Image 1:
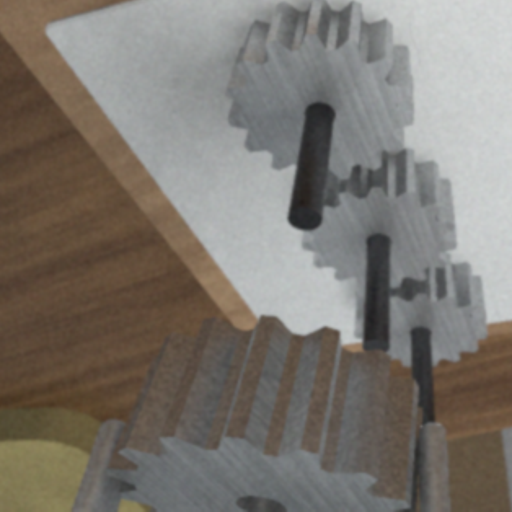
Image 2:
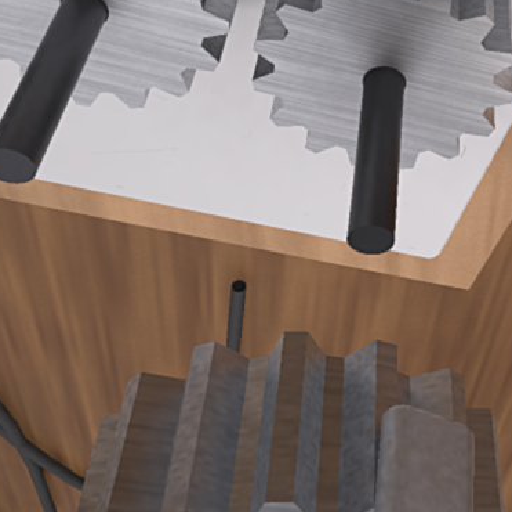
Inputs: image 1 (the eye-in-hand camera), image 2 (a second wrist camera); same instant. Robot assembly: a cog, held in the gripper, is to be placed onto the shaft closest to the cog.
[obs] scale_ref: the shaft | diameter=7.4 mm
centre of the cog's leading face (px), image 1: (287, 392)
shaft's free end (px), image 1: (304, 219)
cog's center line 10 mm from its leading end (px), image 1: (274, 451)
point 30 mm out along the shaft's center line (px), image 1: (285, 351)
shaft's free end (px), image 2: (370, 240)
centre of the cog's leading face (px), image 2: (303, 450)
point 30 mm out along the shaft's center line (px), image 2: (354, 432)
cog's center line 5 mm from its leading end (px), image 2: (300, 491)
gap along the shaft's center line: 34.0 mm
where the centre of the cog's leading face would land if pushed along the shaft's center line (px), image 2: (331, 225)
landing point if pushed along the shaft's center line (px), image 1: (308, 240)
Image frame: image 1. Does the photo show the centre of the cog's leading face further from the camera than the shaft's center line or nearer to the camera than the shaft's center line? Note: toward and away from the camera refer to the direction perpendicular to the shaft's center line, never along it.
further
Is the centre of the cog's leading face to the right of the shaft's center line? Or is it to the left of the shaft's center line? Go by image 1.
right
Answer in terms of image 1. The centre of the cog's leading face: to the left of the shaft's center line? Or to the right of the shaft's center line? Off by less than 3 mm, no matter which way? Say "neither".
neither
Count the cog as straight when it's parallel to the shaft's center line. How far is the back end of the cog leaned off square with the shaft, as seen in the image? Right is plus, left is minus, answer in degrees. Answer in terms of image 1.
-5.3°
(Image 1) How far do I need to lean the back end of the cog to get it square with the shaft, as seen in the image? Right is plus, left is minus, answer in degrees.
5.3°
